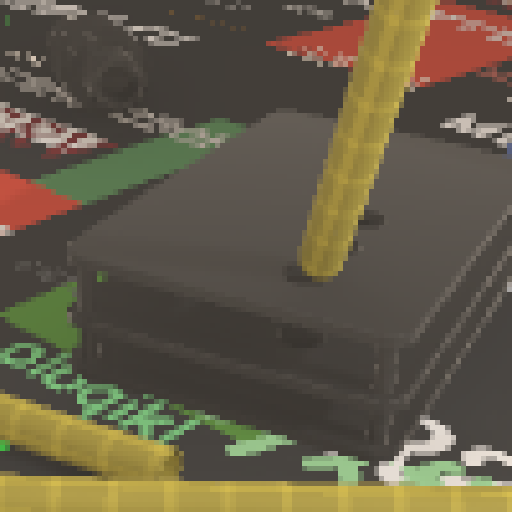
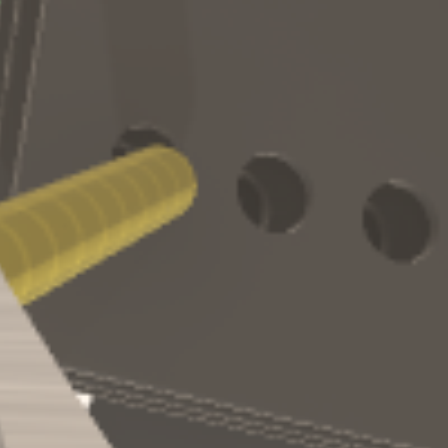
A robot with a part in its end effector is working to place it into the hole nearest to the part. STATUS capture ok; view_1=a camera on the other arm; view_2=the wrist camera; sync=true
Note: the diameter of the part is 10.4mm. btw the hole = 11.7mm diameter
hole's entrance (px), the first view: (305, 273)
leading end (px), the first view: (320, 259)
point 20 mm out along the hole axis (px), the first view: (311, 193)
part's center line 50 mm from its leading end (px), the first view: (364, 123)
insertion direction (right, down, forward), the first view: [-0.08, 0.85, 0.52]
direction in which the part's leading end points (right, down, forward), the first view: [-0.18, 0.44, 0.88]
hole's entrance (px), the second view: (150, 163)
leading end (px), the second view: (159, 182)
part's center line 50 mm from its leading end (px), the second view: (80, 220)
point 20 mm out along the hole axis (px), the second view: (199, 143)
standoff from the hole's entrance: 4.4 mm
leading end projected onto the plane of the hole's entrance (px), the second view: (148, 186)
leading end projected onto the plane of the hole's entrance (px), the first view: (319, 276)

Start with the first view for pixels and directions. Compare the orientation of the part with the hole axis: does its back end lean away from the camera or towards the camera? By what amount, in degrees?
towards, 32°

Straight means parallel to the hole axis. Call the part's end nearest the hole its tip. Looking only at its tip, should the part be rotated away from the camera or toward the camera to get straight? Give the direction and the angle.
Toward the camera, 32°

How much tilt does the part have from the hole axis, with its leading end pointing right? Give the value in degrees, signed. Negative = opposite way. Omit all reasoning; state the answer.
-7

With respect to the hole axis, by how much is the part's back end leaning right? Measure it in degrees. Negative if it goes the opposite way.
7
